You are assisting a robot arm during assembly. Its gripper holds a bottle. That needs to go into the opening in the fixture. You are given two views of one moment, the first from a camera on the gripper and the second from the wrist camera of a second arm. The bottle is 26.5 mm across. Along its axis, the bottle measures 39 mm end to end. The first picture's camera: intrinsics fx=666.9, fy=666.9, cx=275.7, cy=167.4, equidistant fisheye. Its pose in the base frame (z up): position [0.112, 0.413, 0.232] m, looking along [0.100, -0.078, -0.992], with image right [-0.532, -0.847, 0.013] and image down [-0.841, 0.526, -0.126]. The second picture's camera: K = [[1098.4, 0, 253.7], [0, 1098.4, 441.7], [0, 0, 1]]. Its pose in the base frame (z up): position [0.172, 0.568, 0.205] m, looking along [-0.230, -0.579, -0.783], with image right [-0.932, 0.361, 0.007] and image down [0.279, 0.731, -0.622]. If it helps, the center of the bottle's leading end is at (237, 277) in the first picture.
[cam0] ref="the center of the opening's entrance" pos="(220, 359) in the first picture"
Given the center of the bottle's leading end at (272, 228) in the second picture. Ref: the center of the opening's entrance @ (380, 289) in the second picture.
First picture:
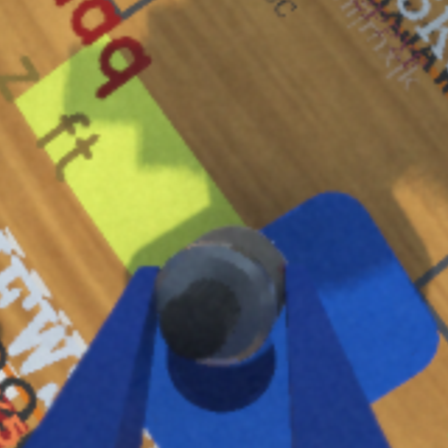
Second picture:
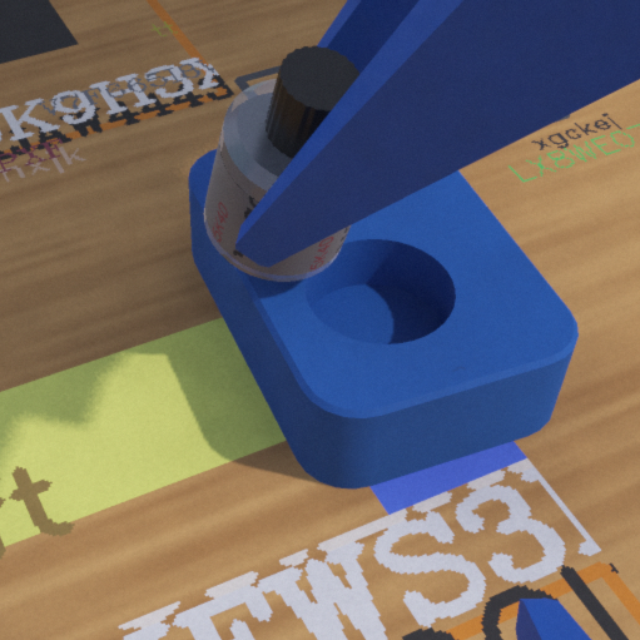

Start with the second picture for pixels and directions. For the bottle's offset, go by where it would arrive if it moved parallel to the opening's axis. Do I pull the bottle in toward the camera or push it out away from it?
Pull it in toward the camera, 6.7 mm.
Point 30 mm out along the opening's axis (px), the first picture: (210, 382)
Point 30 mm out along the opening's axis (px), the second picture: (397, 156)
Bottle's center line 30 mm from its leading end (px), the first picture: (204, 314)
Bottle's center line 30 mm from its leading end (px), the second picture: (308, 116)
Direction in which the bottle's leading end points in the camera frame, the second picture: [-0.18, 0.43, 0.88]

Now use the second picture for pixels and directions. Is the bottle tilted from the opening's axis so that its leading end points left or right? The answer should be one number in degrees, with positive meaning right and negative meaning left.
-11

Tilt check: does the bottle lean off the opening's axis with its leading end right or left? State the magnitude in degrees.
Left, 11°
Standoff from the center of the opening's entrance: 7.3 mm
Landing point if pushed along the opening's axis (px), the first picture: (238, 276)
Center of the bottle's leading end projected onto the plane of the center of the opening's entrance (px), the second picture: (271, 257)

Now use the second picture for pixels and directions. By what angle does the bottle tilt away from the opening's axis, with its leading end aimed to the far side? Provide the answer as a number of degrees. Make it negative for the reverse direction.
+12

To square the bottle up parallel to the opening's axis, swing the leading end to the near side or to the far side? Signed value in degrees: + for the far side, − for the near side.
-12

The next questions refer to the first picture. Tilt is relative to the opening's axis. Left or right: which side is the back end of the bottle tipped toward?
Left

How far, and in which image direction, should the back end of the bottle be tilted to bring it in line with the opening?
10° to the right
